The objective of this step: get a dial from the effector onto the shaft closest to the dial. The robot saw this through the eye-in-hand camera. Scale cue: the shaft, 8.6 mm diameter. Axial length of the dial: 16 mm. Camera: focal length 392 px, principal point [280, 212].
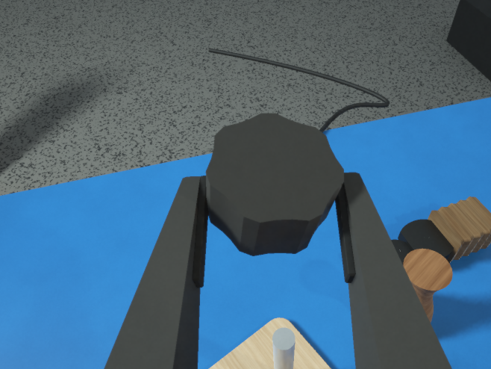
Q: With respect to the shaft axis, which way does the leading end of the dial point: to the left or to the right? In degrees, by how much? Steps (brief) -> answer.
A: Leading end at [267, 203]
10 mm back along its center line: [272, 180]
If it were straight, that would be at [266, 175]
The difference has a component of 6.4 px to the right
At about 4.38 px/mm, that's 6.4 / 4.38 = 1.5 mm
Its back end leans asin(1.5 / 10) = 9° that way, so its leading end points to the left
So: Left, 9°
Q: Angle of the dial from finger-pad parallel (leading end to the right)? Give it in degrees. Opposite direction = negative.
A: -8
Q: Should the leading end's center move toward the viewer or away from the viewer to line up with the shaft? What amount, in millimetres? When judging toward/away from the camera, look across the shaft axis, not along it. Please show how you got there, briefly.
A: Leading end at [267, 203], shaft at [283, 338]
Gap along the axis ≈ 70.0 mm
Pushed straight on, it lands at [273, 319]
Its miss has a component of 19.9 px away from the viewer
Scale that way ≈ 2.53 px/mm
Offset = 19.9 / 2.53 = 7.9 mm
So: Toward, 7.9 mm
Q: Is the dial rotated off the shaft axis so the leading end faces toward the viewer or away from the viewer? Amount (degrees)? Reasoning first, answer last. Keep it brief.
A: If it were straight, the dial would be seen about 40° from end-on
It's seen about 33° from end-on
Its back end leans 40 - 33 = 7° toward the viewer, so its leading end points away from the viewer
So: Away, 7°
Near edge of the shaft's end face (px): [284, 350]
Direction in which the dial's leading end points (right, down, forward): [-0.14, 0.51, 0.85]
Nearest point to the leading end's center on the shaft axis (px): [284, 228]
